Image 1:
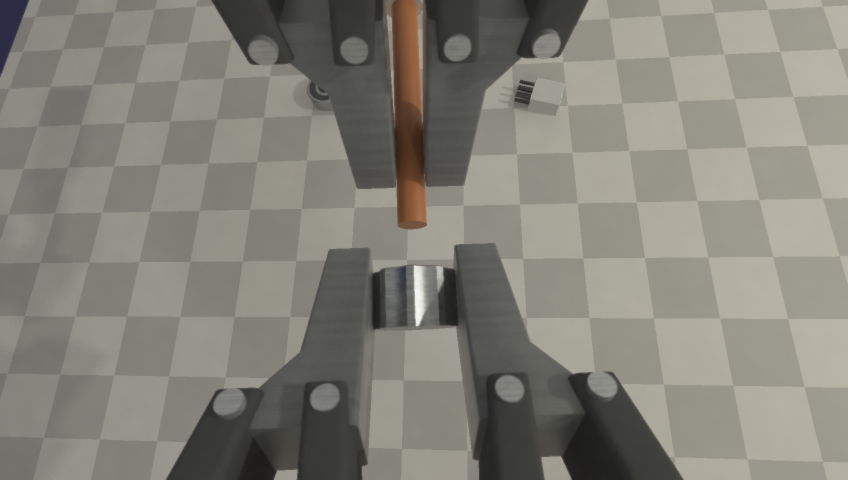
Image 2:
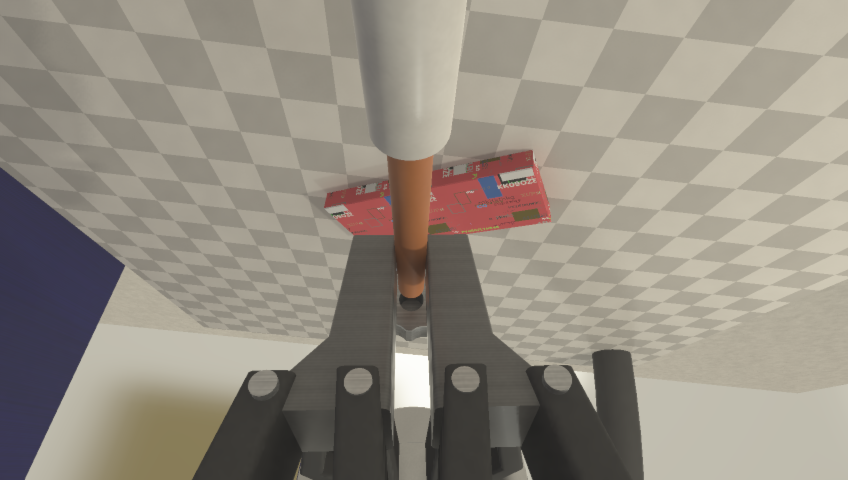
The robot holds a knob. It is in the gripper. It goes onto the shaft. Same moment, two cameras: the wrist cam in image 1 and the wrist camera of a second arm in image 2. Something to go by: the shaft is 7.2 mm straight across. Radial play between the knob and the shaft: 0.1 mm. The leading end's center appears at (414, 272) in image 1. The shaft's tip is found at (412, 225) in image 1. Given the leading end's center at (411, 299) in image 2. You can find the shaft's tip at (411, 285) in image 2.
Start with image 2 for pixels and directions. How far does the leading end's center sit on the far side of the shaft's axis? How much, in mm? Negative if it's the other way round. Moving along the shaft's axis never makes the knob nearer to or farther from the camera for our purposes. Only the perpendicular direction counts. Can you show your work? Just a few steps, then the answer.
Image 2: leading end at (411, 299), shaft at (411, 285)
Image 1: leading end at (414, 272), shaft at (412, 225)
Let g be the gap along the axis, d the offset away from image 2's camera, and s the offset to the right in image 2
s ≈ 0.0 mm
In image 2 it looks 4.1 mm out along the axis: 0.34 g - 0.94 d = 4.1
In image 1 it looks 11.3 mm out along the axis: 0.96 g + 0.29 d = 11.3
Solving: g = 11.8 mm, d = -0.1 mm
Answer: -0.1

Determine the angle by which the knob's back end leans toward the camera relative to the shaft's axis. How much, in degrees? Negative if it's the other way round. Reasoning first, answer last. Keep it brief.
Leading end at (411, 299)
10 mm back along its center line: (411, 308)
If it were straight, that would be at (411, 308)
The difference has a component of 0.1 px away from the camera
At about 2.96 px/mm, that's 0.1 / 2.96 = 0.0 mm
Its back end leans asin(0.0 / 10) = 0° that way
Answer: 0

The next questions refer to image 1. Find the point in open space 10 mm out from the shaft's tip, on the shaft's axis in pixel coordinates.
(413, 265)

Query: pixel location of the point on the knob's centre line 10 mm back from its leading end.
(415, 314)

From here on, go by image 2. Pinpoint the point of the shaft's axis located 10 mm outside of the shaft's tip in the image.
(411, 297)

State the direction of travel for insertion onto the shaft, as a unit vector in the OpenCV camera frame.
[0.02, -0.44, -0.90]

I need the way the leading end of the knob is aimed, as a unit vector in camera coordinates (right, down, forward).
[0.03, -0.44, -0.90]

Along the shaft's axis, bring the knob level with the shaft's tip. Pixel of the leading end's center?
(411, 286)

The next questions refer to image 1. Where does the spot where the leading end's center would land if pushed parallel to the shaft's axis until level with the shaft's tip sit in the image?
(412, 225)
